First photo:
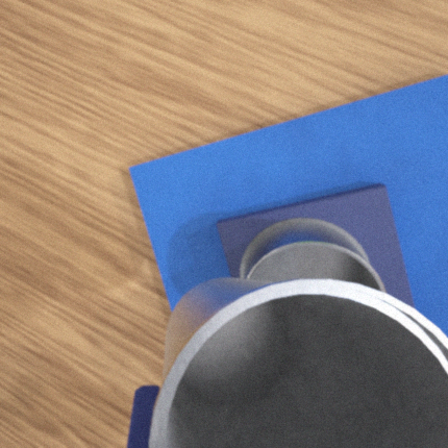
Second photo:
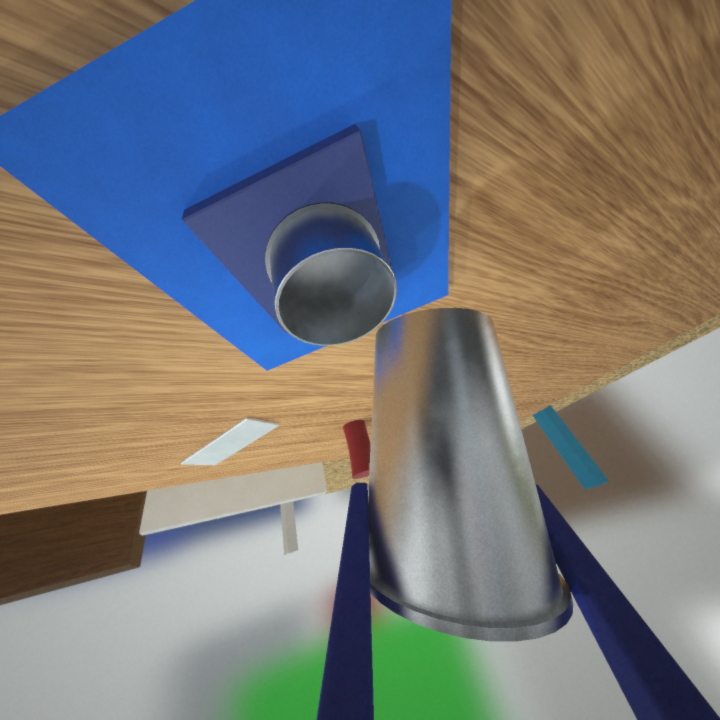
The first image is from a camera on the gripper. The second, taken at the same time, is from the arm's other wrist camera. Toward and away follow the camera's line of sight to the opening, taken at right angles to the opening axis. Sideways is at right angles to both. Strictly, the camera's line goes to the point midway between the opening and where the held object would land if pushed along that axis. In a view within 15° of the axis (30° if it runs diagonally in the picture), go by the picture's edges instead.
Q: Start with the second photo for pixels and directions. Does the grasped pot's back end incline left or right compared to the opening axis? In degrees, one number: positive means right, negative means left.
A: -20
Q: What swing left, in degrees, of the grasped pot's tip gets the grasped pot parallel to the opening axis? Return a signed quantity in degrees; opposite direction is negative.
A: 20
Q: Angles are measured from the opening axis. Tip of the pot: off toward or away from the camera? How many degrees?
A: Toward, 12°
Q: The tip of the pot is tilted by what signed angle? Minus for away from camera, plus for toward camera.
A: +12°
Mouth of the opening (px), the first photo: (312, 307)
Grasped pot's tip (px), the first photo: (228, 341)
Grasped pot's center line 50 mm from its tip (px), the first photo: (275, 399)
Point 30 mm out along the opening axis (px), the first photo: (324, 350)
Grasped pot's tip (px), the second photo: (431, 335)
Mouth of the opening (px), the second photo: (339, 306)
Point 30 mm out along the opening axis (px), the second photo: (357, 361)
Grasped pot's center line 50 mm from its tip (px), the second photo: (445, 480)
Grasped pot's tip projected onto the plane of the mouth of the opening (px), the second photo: (404, 289)
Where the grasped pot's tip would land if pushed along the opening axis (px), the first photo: (233, 305)
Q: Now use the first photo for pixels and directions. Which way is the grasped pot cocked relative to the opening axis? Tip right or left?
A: Left
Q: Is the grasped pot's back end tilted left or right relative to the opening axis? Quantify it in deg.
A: Right, 17°
